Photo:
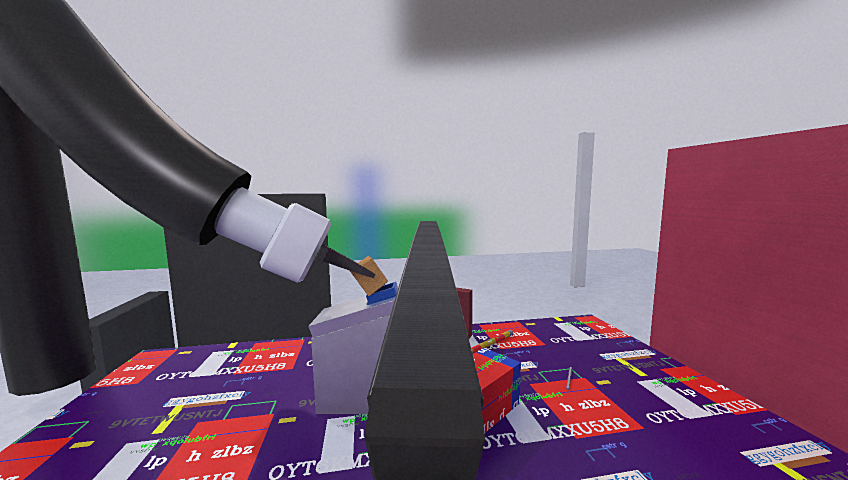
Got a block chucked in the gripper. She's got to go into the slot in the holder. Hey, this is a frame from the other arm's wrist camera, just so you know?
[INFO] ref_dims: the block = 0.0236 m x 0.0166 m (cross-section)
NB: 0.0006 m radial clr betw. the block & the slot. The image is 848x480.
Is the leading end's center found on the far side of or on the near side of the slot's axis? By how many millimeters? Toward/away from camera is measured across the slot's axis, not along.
Hard to tell from this view: somewhere between 18 mm to the near side and 0 mm. I'd look again from closer, or from another side.

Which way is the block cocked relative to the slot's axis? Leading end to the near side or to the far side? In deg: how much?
Far side, 5 degrees

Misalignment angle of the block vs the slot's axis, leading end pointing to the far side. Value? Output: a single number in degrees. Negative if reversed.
5

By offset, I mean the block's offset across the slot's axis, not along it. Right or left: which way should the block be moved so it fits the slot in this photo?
right

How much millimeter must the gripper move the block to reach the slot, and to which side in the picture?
4 mm to the right

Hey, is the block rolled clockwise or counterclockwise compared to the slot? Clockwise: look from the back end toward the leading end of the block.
Counterclockwise

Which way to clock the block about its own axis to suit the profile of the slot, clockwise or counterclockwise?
Clockwise

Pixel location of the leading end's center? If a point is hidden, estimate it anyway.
(377, 287)

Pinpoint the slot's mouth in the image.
(381, 288)

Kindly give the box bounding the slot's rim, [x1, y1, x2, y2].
[368, 282, 393, 294]

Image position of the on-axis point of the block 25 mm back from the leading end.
(362, 267)

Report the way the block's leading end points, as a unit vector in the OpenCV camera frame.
[0.52, 0.81, 0.26]

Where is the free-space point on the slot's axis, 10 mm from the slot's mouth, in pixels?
(378, 279)

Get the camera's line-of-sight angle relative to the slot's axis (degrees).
77 degrees

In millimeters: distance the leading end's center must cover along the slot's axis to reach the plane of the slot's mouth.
4 mm

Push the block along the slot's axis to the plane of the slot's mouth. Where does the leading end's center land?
(378, 290)
